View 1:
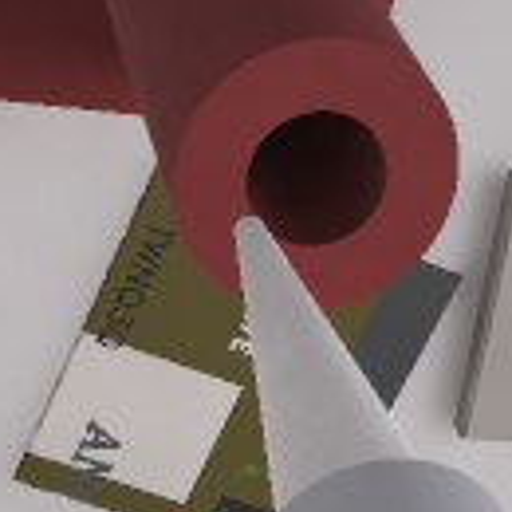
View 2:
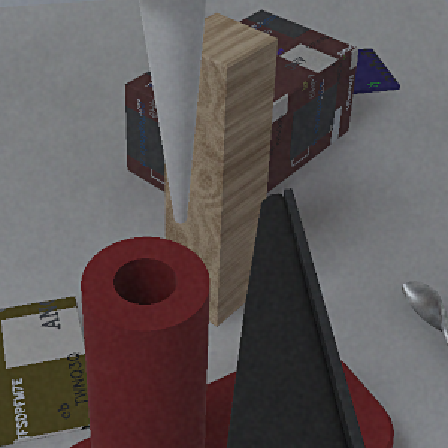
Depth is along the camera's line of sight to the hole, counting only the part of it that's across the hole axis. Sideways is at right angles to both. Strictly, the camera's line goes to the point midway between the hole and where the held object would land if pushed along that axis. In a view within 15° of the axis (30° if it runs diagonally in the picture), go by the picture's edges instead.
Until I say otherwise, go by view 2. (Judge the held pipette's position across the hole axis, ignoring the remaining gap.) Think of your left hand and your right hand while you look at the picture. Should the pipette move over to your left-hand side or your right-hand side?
It should move over to the left-hand side.

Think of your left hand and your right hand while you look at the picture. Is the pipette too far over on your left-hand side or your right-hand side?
It's too far over on the right-hand side.

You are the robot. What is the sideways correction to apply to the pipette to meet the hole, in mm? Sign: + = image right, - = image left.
-7 mm

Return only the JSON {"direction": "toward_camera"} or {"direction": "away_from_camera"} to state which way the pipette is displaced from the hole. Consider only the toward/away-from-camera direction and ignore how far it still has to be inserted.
{"direction": "away_from_camera"}

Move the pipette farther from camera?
No

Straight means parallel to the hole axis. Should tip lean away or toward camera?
away

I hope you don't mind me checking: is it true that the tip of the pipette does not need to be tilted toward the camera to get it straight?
Yes

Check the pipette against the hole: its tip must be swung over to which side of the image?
Left

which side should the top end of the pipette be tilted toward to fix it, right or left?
right
